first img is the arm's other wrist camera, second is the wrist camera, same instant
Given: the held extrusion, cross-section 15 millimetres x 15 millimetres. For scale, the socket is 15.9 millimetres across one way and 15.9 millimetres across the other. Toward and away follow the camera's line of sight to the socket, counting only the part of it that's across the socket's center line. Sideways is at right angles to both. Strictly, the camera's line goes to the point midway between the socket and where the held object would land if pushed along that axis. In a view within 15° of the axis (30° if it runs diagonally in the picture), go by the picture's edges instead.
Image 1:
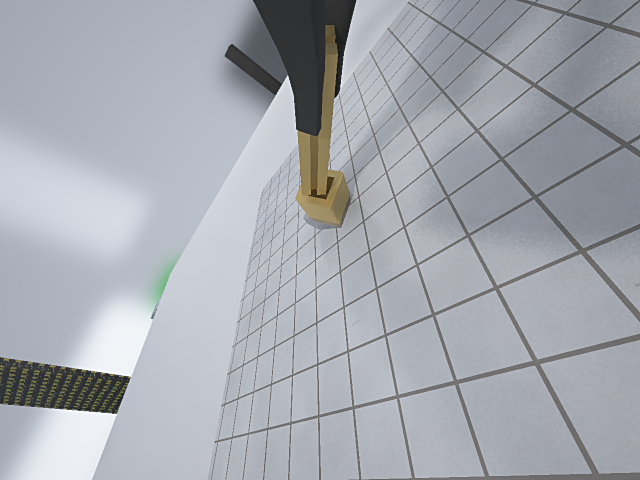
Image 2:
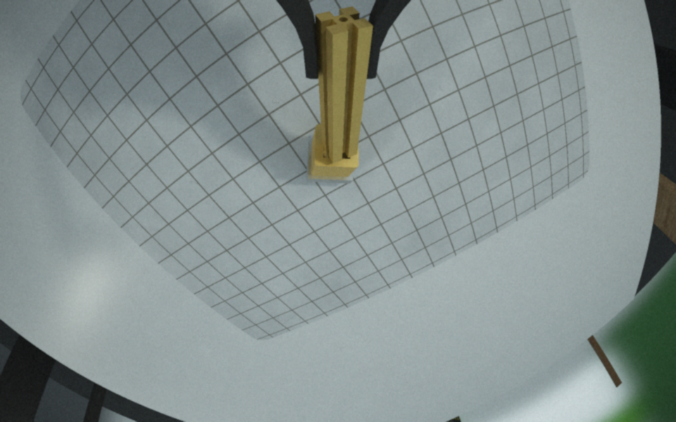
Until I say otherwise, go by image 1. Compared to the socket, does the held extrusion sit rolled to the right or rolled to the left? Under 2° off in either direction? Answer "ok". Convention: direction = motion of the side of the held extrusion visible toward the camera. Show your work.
Across its tip, its midline runs from (301, 185) to (325, 184)
Matched to the socket, that would run from (302, 181) to (324, 188)
So it's rolled about 25° to the right
Answer: right
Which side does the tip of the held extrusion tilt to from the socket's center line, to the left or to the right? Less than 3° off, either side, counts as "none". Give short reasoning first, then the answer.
Tip at (313, 184)
30 mm back along its center line: (313, 152)
If it were straight, that would be at (296, 156)
The difference has a component of 16.0 px to the right
At about 1.9 px/mm, that's 16.0 / 1.9 = 8.4 mm
Its rear end leans asin(8.4 / 30) = 16° that way, so its tip points to the left
Answer: left
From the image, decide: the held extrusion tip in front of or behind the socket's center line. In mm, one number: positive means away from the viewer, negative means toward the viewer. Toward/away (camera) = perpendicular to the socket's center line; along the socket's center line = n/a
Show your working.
Image 1: tip at (313, 184), socket at (319, 186)
Image 2: tip at (339, 148), socket at (337, 145)
Let g be the gap along the axis, d the offset away from image 1's camera, and s the offset to the right in image 1
s ≈ -2.8 mm
In image 1 it looks 2.5 mm out along the axis: 0.56 g + 0.83 d + 0.01 s = 2.5
In image 2 it looks -1.2 mm out along the axis: 0.35 g - 0.88 d + 0.32 s = -1.2
Solving: g = 2.5 mm, d = 1.3 mm
Answer: 1.3
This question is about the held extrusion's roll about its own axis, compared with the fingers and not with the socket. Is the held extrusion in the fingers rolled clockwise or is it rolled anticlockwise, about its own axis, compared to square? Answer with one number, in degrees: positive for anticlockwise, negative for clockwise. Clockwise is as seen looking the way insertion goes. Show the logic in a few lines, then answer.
Across its tip, its midline runs from (301, 185) to (325, 184)
Square in the fingers, that would run from (302, 181) to (324, 188)
So it's rolled about 25° anticlockwise
Answer: 25
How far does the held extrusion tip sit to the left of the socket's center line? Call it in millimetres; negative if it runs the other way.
2.8
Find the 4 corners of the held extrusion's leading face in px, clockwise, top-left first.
(301, 175), (324, 174), (325, 194), (301, 195)
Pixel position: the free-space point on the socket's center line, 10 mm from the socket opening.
(314, 177)
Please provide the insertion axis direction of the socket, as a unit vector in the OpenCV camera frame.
[0.28, 0.30, 0.91]
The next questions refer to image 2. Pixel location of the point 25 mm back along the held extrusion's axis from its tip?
(340, 122)
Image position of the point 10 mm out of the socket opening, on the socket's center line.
(339, 139)
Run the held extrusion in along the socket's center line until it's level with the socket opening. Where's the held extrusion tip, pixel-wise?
(338, 150)
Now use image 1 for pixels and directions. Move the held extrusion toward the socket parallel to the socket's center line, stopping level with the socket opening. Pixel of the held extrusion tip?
(314, 186)
